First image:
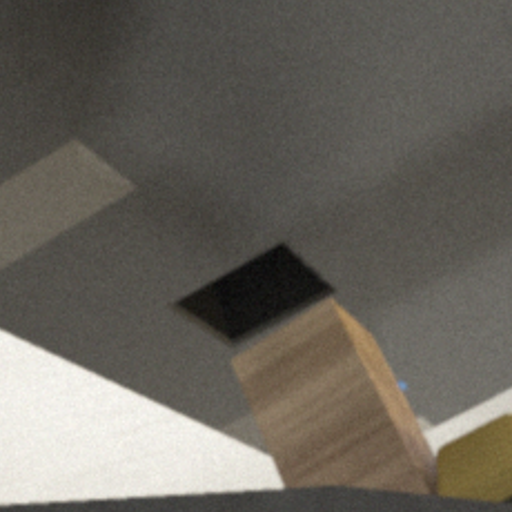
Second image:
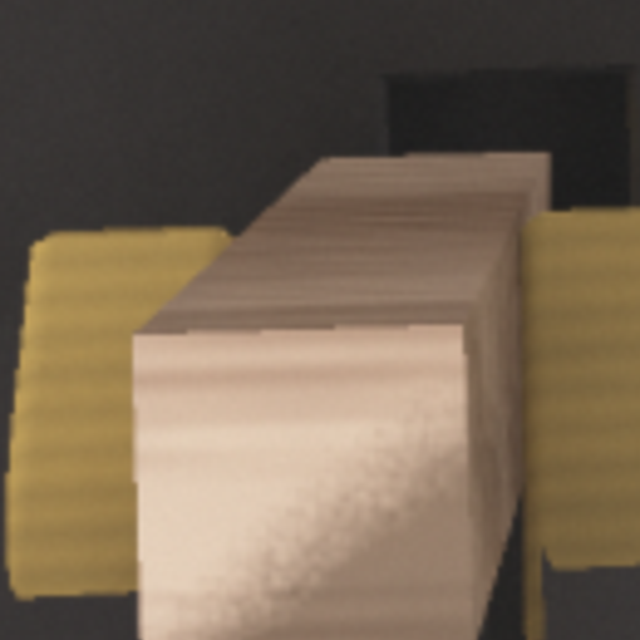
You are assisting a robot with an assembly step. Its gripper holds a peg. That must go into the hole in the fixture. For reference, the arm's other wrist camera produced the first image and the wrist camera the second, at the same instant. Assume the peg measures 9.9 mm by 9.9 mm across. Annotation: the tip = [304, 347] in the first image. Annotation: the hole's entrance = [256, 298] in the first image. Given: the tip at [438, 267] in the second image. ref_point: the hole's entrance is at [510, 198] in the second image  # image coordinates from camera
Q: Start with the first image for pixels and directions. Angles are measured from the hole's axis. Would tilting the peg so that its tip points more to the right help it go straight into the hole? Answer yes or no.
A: yes
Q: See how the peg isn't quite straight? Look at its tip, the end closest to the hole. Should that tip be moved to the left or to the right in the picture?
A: Right
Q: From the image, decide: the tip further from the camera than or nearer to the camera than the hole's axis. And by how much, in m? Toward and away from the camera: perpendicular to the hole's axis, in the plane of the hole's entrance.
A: nearer, 0.0025 m
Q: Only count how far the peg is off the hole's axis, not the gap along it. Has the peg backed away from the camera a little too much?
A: No
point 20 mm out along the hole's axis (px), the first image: [327, 494]
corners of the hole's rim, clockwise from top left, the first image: [174, 306], [282, 245], [331, 291], [233, 345]
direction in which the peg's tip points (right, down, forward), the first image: [-0.40, -0.77, 0.50]
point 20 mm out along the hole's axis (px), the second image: [504, 279]
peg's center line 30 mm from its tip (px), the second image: [337, 436]
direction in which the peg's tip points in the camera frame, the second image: [-0.02, -0.01, 1.00]
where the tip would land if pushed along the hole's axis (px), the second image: [445, 237]
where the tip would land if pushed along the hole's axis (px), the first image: [276, 276]
